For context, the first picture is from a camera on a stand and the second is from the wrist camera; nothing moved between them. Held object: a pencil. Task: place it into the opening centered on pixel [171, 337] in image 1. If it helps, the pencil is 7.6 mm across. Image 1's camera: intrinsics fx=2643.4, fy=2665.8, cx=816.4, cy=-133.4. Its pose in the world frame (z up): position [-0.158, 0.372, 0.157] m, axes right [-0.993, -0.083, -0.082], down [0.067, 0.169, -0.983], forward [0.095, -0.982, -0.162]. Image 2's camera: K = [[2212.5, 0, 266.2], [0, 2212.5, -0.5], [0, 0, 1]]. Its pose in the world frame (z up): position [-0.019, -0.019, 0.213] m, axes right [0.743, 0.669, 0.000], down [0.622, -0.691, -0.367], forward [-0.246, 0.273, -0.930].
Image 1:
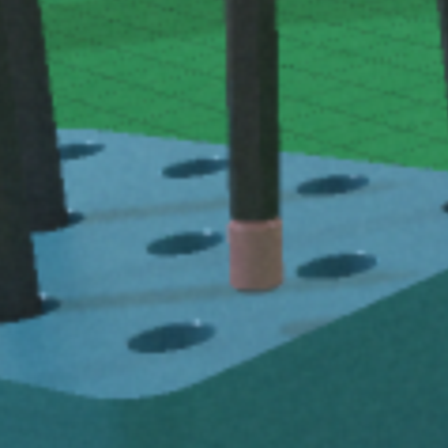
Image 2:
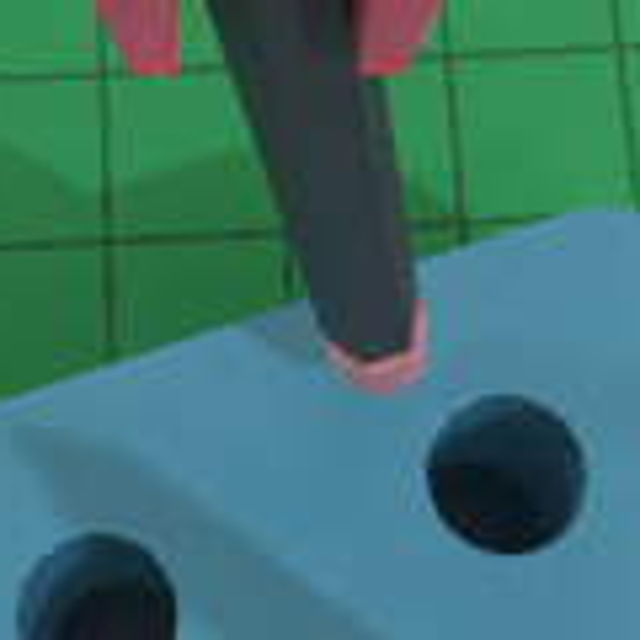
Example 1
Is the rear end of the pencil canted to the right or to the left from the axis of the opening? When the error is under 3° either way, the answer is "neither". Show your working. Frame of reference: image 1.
Lower end at (256, 289)
30 mm back along its center line: (252, 81)
If it were straight, that would be at (232, 85)
The difference has a component of 20.5 px to the right
At about 7.19 px/mm, that's 20.5 / 7.19 = 2.9 mm
Its rear end leans asin(2.9 / 30) = 6° that way, so its lower end points to the left
Answer: Right
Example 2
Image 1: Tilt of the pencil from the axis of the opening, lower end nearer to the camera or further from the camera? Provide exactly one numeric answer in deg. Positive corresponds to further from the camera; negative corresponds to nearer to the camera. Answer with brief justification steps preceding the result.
If it were straight, the pencil would be seen about 73° from end-on
It's seen about 76° from end-on
Its rear end leans 76 - 73 = 3° further from the camera, so its lower end points nearer to the camera
Answer: -3
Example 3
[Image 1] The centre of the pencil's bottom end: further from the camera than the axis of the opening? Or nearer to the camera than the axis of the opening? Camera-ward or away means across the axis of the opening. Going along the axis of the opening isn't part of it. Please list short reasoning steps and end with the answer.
Lower end at (256, 289), opening at (171, 337)
Gap along the axis ≈ 6.3 mm
Pushed straight in, it lands at (261, 331)
Its miss has a component of 8.6 px nearer to the camera
Scale that way ≈ 2.14 px/mm
Offset = 8.6 / 2.14 = 4.0 mm
Answer: Nearer
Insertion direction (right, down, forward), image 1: [0.08, 0.98, 0.16]
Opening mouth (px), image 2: (506, 473)
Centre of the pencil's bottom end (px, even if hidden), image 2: (379, 348)
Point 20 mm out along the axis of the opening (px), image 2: (535, 425)
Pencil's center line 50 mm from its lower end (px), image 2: (330, 156)
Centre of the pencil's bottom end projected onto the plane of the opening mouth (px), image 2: (375, 366)
